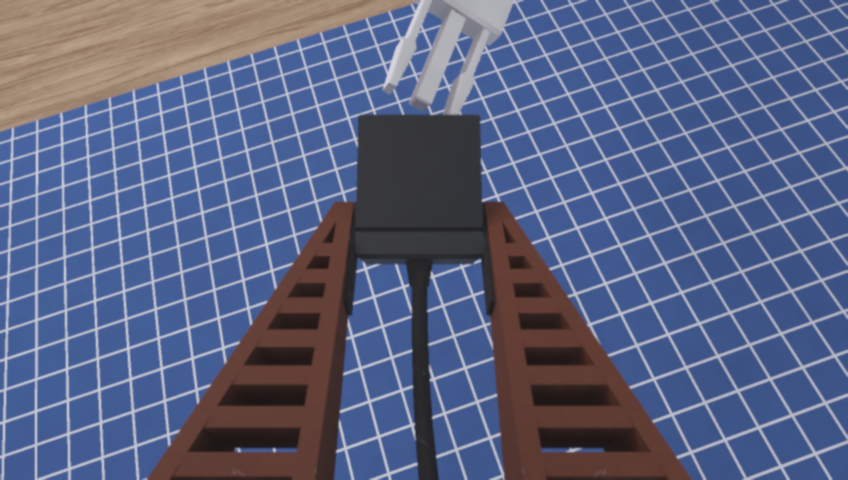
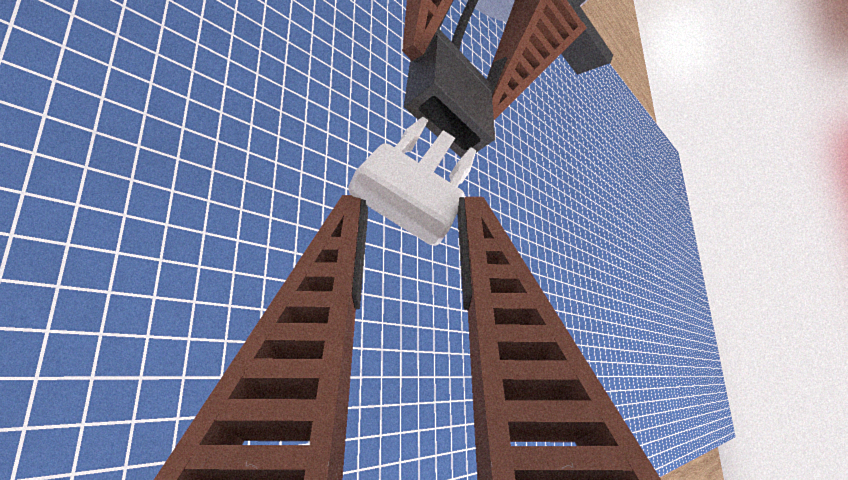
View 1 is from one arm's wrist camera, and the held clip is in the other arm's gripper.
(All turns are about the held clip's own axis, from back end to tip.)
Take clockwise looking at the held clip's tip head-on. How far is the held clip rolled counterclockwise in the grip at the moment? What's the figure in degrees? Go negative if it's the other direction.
26.0
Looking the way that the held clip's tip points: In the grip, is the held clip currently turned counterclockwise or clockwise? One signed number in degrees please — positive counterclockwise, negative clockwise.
-26.0
